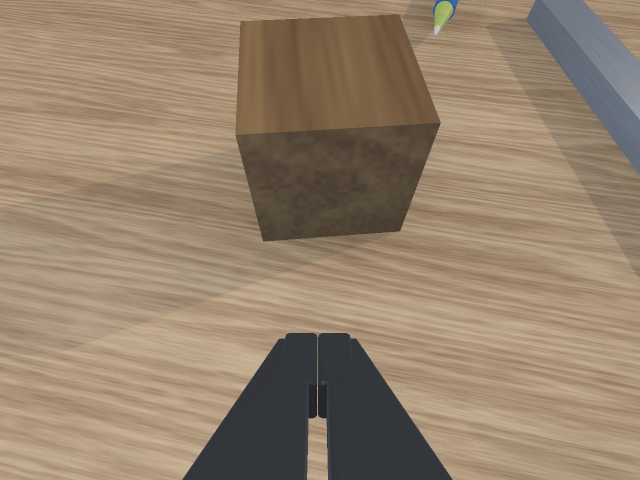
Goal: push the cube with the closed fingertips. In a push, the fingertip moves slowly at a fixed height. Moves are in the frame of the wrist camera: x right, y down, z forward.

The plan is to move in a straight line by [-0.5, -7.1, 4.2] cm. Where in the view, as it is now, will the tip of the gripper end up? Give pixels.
[305, 117]

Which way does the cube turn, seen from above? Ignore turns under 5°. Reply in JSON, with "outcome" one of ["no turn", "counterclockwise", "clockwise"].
{"outcome": "clockwise"}
